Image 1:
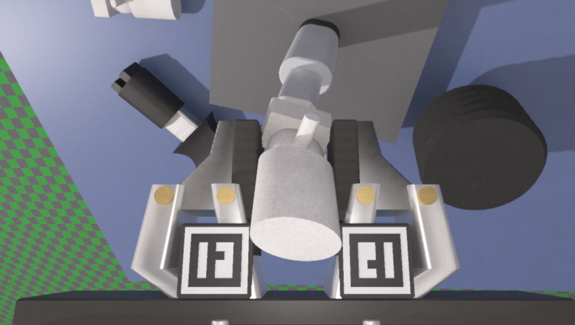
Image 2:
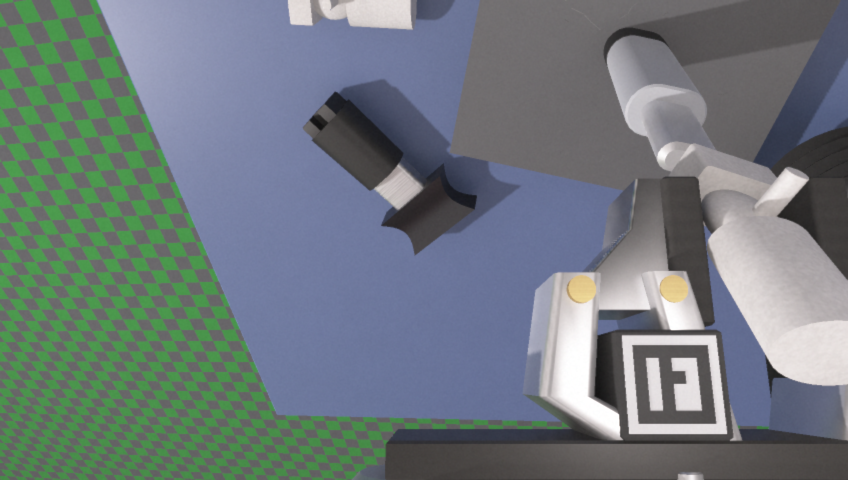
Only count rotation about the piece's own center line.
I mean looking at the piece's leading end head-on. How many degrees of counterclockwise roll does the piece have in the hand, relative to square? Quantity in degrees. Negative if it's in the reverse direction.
19
